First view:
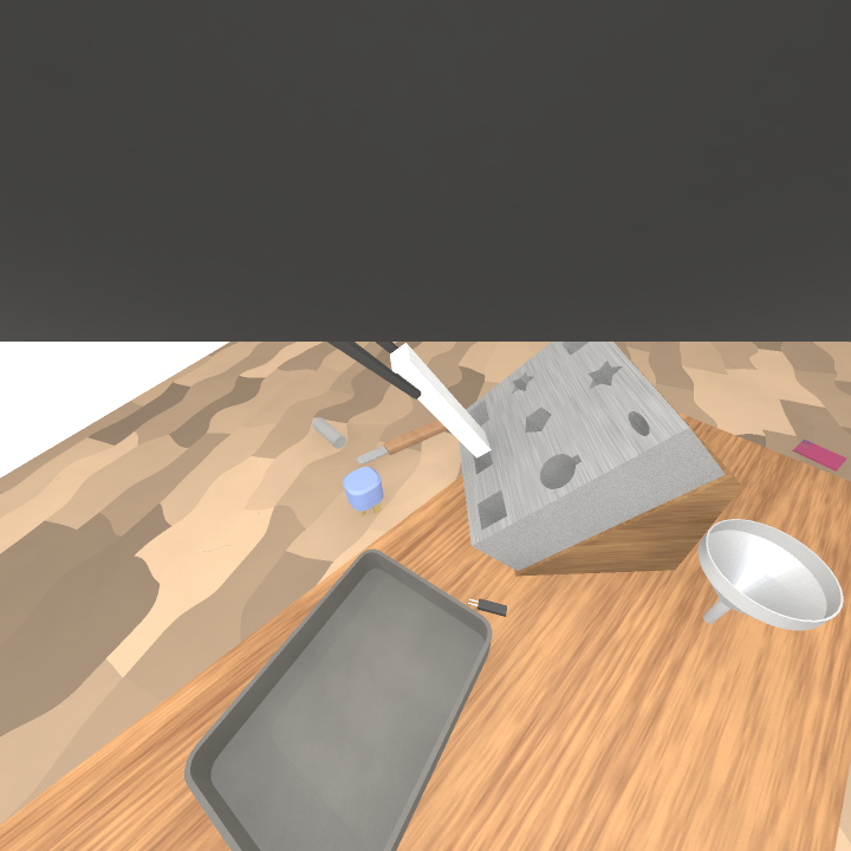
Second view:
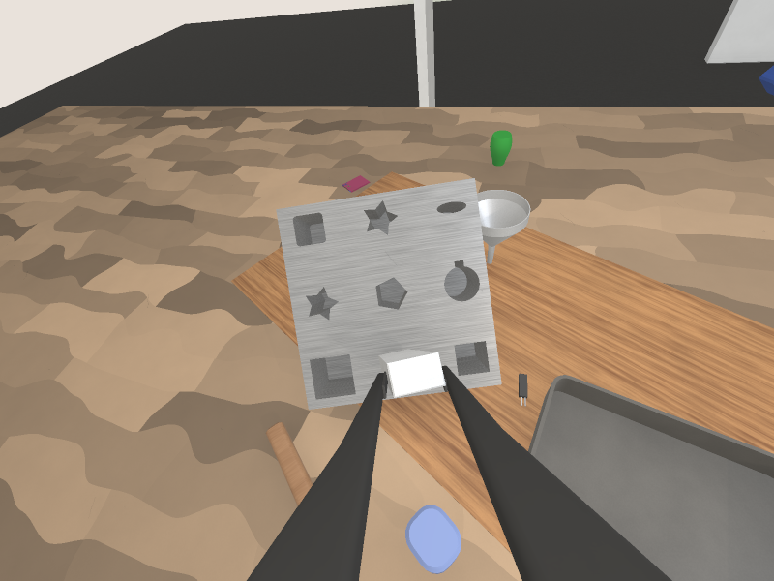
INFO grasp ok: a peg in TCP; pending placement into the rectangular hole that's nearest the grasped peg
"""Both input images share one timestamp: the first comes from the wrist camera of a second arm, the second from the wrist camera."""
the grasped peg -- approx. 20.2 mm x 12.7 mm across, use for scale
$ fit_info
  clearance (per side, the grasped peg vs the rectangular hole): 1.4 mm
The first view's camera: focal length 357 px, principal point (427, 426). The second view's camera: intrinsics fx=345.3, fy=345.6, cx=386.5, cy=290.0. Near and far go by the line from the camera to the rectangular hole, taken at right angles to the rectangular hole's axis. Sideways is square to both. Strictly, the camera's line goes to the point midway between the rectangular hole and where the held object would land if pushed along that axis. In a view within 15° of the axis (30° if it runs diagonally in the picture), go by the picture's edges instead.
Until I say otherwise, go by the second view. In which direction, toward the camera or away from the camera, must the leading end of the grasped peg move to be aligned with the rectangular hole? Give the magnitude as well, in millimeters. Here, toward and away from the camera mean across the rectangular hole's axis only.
Away, 6.5 mm

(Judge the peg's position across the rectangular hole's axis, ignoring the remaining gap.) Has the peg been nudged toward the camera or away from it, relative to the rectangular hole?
Toward it

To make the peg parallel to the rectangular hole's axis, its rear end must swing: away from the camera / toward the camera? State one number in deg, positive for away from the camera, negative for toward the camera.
13

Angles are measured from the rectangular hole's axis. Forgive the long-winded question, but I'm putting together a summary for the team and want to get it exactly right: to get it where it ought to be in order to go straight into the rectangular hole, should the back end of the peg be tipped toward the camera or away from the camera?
Away

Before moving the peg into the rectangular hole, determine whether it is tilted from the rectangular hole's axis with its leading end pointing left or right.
Left

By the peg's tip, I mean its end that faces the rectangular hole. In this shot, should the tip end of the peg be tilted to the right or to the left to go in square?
It should be tilted to the right.

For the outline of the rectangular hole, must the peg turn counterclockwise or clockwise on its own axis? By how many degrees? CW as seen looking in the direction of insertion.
Clockwise, 3°

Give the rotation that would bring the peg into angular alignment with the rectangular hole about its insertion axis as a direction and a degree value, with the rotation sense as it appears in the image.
clockwise 3 deg

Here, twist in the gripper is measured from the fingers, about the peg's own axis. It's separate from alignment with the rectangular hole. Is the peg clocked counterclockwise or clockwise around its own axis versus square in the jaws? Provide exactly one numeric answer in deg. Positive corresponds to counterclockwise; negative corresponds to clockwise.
5
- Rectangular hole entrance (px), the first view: (481, 458)
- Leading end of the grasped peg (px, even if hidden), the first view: (480, 444)
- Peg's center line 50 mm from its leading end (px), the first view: (446, 407)
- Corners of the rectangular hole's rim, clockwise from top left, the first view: (472, 453), (487, 442), (491, 463), (476, 474)
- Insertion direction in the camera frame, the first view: [0.73, 0.52, 0.45]
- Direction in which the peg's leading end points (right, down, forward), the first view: [0.57, 0.53, 0.63]
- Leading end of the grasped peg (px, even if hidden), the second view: (395, 361)
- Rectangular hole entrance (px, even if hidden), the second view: (401, 367)
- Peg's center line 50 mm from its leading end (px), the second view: (402, 366)
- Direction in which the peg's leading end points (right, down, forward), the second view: [-0.06, 0.16, 0.99]
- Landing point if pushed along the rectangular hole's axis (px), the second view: (395, 358)
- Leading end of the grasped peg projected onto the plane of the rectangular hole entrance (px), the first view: (488, 450)
